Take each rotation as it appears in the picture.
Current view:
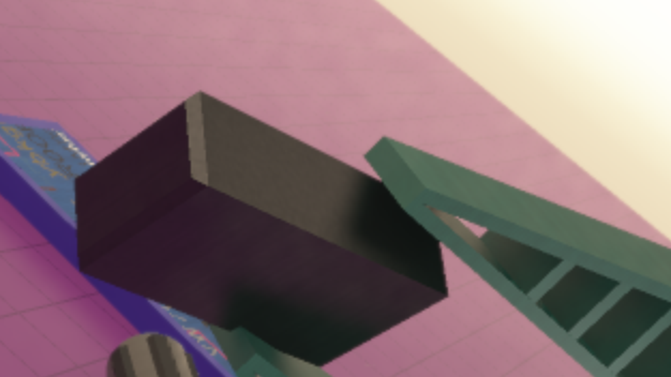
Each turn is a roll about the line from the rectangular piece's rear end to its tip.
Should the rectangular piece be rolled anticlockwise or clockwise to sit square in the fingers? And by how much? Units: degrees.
26° anticlockwise
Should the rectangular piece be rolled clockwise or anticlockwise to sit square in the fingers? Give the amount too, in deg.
26° anticlockwise
